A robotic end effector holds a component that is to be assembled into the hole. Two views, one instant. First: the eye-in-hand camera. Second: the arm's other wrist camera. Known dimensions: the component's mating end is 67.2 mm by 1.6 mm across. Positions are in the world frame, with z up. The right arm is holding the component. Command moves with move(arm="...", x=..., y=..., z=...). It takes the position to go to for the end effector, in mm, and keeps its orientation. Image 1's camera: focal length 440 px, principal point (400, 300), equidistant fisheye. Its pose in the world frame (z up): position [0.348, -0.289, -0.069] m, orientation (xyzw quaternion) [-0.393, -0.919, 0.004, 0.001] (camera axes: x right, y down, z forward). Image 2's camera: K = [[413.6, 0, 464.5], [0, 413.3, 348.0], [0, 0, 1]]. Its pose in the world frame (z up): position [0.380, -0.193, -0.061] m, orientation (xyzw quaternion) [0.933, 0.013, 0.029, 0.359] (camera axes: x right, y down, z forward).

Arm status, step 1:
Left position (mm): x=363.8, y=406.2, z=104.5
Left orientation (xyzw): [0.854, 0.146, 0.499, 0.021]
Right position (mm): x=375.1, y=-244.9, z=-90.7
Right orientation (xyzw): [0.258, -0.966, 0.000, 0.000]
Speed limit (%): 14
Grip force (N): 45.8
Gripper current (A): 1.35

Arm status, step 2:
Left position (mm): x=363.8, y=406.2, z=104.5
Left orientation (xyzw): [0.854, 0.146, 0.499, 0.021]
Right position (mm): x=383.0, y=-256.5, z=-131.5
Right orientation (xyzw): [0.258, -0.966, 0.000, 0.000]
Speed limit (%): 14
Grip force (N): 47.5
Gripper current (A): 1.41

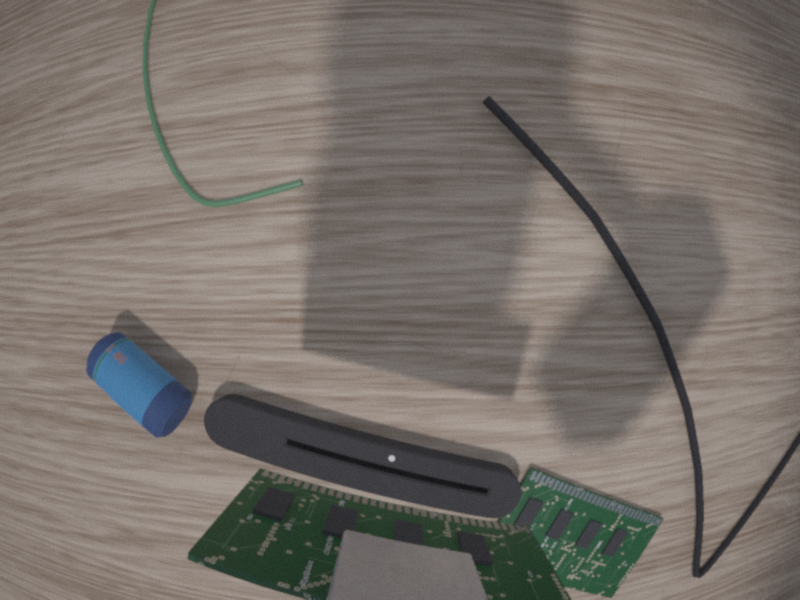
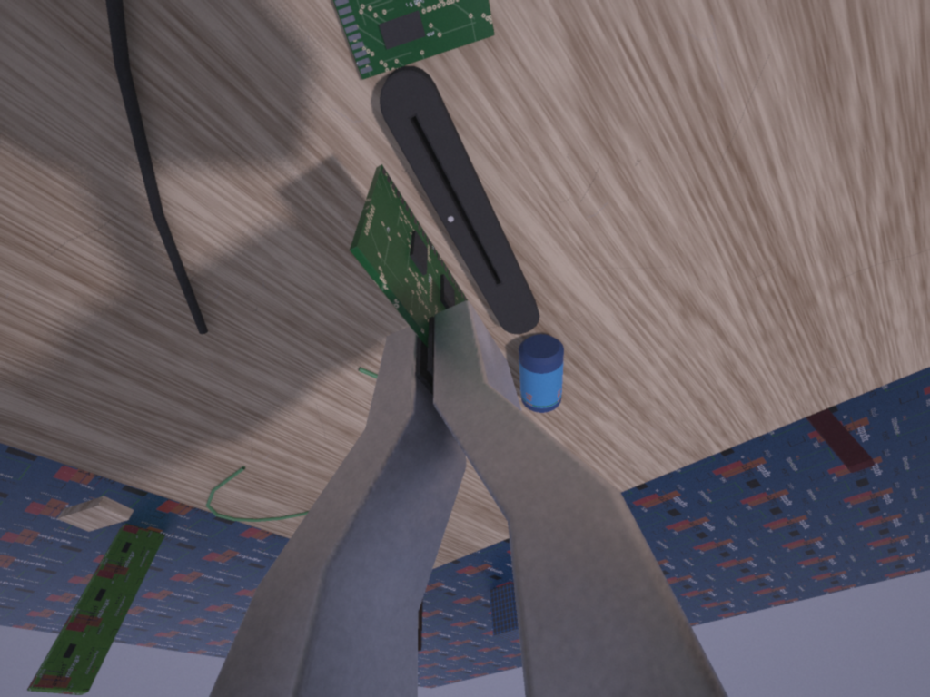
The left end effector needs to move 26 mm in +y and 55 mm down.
move(arm="left", x=363.8, y=432.2, z=49.5)
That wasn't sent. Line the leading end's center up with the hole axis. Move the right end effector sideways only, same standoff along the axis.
move(arm="right", x=388.7, y=-255.1, z=-131.5)
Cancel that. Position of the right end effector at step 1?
x=375.1, y=-244.9, z=-90.7
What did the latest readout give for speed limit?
14%
